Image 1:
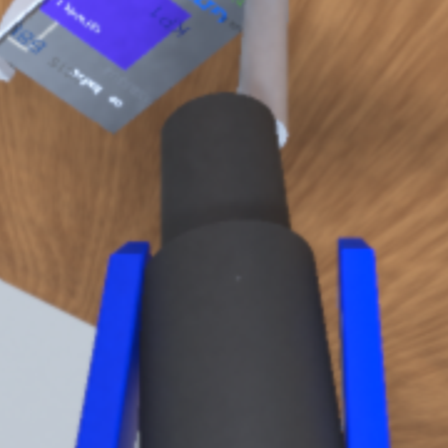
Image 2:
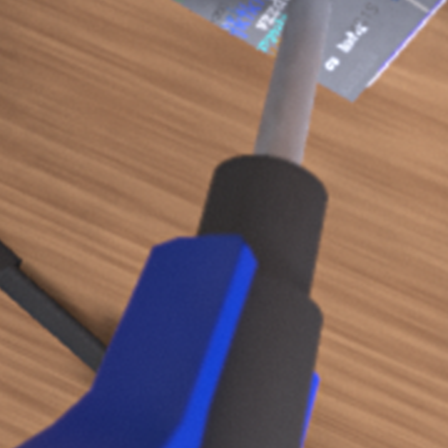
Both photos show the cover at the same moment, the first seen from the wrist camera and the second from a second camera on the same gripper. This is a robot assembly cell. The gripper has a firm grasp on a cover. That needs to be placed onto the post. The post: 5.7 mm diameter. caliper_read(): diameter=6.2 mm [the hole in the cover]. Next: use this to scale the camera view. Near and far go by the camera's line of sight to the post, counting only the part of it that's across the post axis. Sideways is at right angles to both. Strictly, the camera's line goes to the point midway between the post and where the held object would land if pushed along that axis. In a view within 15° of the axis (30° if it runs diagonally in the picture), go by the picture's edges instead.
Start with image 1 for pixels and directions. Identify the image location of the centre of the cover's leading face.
[218, 131]
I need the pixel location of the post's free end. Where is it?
[260, 135]
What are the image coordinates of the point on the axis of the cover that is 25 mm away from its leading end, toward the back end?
[236, 382]
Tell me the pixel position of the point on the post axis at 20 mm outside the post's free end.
[253, 312]
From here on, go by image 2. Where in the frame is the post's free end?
[266, 206]
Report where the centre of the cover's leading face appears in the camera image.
[271, 187]
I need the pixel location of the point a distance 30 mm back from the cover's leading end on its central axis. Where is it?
[214, 436]
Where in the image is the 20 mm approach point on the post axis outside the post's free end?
[236, 344]
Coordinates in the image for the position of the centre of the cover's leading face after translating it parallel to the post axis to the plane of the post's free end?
[273, 177]
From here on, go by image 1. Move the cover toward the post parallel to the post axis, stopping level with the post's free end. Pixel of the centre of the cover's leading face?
[219, 120]
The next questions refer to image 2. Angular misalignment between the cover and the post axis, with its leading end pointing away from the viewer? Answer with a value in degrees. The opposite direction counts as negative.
-9
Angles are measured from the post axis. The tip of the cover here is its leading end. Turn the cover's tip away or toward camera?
away
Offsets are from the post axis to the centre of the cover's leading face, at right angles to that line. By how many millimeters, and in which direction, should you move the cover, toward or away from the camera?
4.9 mm away from the camera
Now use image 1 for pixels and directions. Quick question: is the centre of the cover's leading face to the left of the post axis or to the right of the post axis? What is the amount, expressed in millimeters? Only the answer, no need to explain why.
Left, 4.5 mm
